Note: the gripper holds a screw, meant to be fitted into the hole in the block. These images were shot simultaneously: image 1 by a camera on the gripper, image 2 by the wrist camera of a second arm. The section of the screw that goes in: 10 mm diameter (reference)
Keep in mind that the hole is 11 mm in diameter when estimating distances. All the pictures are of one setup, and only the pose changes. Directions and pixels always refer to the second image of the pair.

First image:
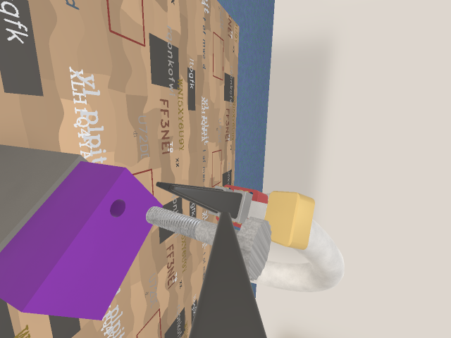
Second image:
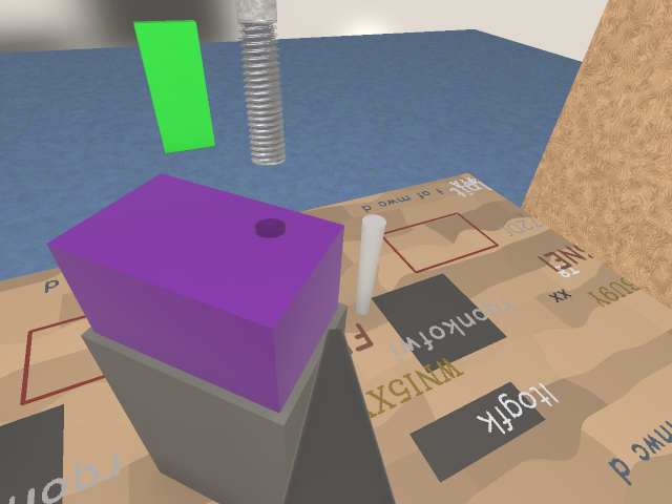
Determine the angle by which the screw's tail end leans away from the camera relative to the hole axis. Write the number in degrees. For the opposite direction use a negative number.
+8

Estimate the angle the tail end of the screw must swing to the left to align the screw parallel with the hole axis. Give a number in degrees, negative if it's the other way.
-1

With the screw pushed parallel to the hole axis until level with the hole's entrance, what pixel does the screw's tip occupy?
[273, 230]

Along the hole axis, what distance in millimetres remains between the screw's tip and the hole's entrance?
25 mm

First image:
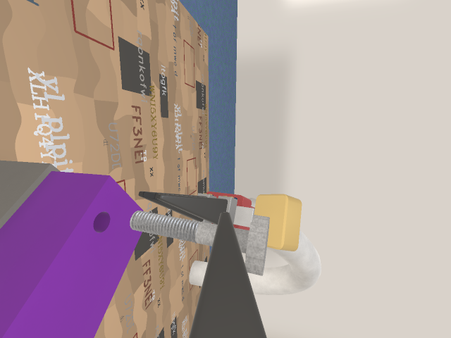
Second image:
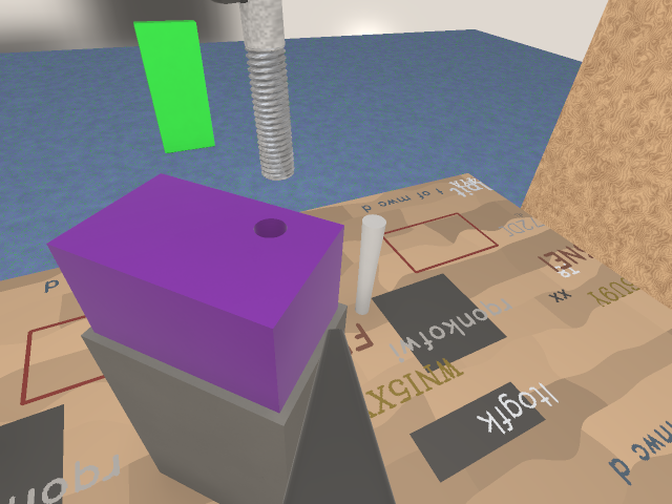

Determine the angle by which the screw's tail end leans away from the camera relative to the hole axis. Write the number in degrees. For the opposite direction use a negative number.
0

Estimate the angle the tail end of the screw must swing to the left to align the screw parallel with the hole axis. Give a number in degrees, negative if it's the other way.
-3

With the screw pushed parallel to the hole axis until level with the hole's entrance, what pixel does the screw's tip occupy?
[280, 227]

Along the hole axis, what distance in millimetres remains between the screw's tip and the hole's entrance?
20 mm

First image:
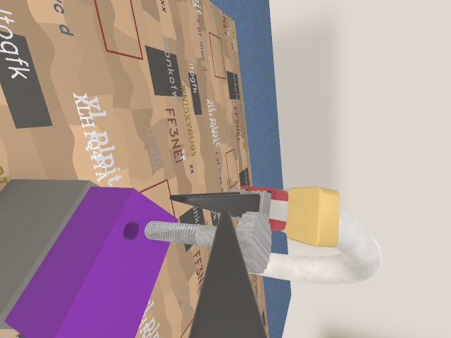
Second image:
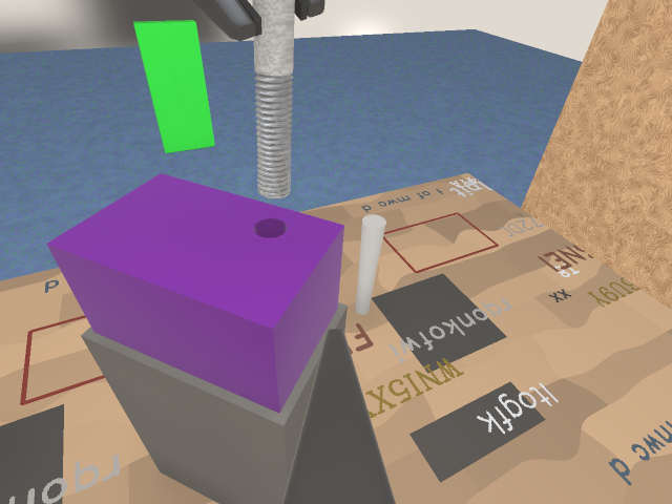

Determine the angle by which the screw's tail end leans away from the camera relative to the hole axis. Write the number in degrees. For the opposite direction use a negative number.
+3

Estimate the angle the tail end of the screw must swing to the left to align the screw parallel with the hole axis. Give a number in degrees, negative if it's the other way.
+3

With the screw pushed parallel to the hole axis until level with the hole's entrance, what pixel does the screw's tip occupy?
[276, 229]

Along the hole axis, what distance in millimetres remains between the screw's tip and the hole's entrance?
15 mm

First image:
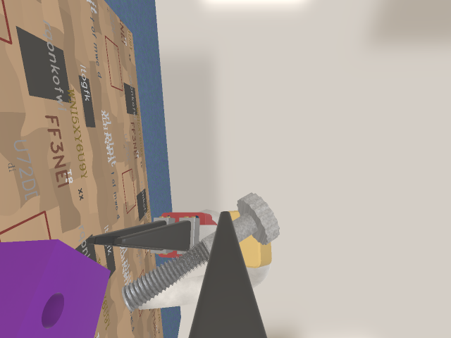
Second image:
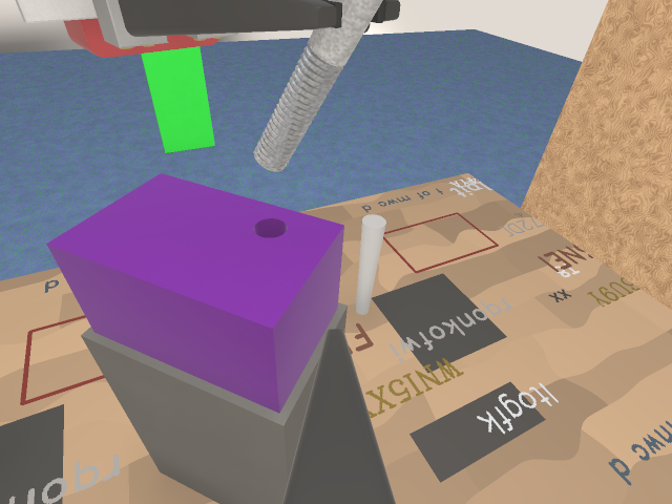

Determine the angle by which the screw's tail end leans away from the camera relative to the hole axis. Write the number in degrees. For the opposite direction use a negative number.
-15

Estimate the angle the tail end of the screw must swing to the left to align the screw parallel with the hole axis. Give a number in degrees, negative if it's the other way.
+25

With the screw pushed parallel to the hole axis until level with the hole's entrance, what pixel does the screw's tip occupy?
[273, 231]

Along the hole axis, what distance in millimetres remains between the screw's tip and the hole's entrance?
26 mm

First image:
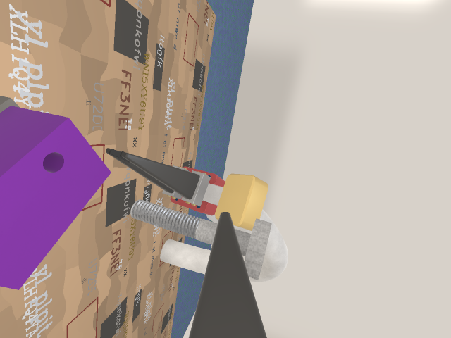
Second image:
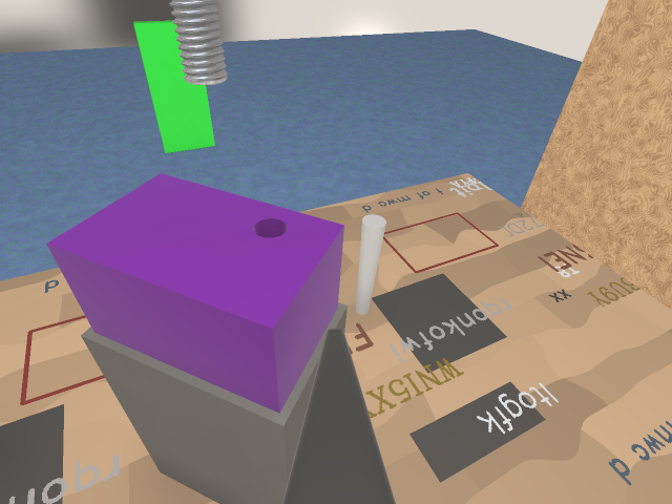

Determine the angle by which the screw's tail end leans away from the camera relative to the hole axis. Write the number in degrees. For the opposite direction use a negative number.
+2

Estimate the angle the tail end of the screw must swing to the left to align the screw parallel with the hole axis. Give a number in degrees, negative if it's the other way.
-1

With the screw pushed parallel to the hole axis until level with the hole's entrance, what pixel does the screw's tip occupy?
[231, 243]

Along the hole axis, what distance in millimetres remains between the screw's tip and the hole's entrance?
49 mm
